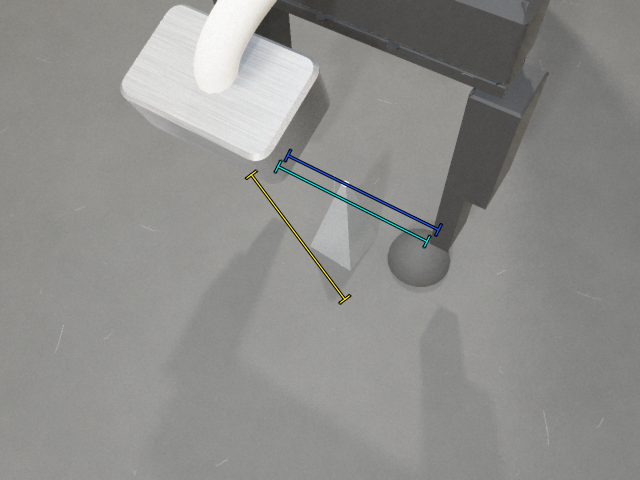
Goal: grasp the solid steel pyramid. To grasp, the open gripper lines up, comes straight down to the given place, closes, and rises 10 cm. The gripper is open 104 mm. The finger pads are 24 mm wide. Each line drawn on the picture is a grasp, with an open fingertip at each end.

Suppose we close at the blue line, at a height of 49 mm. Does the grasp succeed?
Yes.
